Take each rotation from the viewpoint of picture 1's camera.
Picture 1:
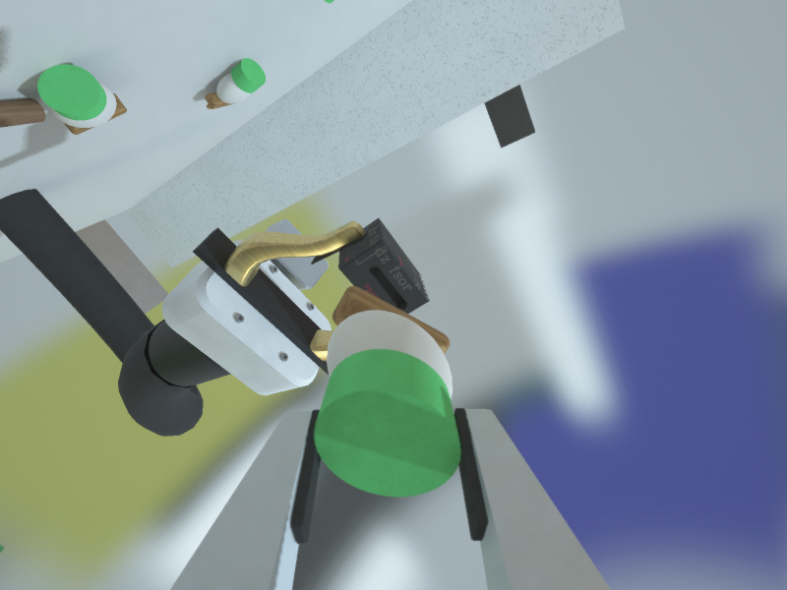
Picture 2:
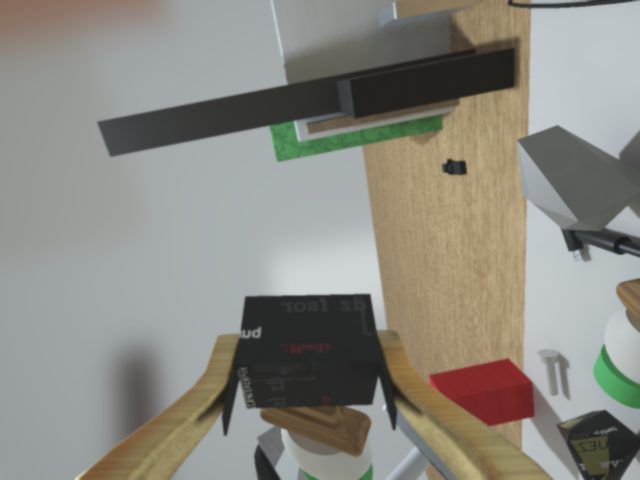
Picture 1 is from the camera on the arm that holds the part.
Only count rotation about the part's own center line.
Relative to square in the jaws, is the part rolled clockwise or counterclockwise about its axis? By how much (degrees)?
Clockwise, 30.2 degrees
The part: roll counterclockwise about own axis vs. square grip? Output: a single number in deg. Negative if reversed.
-30.2
